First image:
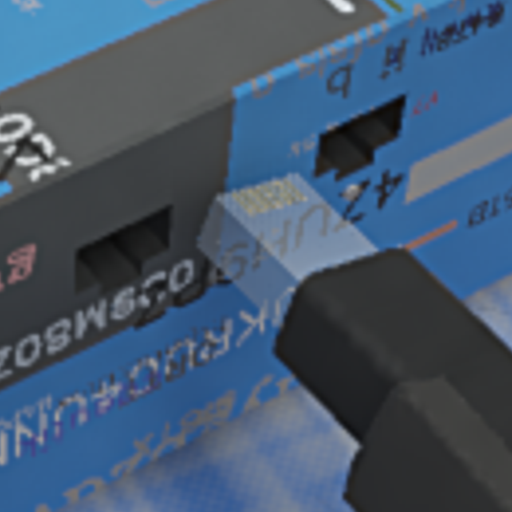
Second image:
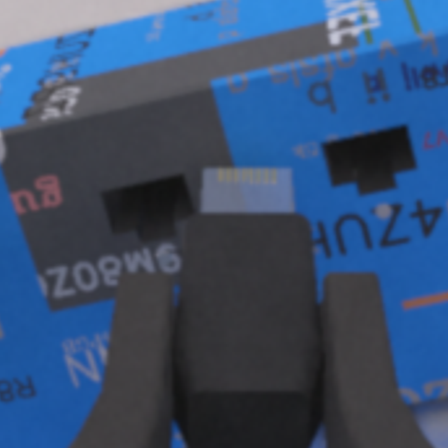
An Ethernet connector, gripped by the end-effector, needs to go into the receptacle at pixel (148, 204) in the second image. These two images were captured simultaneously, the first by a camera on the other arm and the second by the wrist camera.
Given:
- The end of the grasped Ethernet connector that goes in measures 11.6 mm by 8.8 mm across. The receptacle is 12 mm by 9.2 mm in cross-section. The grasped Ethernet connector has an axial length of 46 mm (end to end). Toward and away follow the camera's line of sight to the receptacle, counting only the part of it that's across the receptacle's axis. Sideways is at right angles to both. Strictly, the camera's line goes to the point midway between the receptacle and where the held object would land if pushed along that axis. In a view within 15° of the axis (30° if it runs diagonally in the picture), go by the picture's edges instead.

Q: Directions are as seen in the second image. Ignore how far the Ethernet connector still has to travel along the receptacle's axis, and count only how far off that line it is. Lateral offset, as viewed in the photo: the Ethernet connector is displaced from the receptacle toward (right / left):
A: Right

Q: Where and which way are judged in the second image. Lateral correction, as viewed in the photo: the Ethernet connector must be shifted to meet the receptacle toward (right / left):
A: Left

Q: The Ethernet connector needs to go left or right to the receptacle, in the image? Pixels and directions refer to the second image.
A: Left

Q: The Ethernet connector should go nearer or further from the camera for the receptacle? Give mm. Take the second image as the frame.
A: Further, 5.2 mm.

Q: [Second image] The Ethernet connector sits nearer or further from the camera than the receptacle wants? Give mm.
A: Nearer, 5.2 mm.

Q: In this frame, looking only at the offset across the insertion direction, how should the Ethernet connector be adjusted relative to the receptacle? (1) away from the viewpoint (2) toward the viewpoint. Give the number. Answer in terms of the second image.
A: 1

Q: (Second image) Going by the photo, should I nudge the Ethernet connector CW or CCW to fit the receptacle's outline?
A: Nudge it 14° CCW.
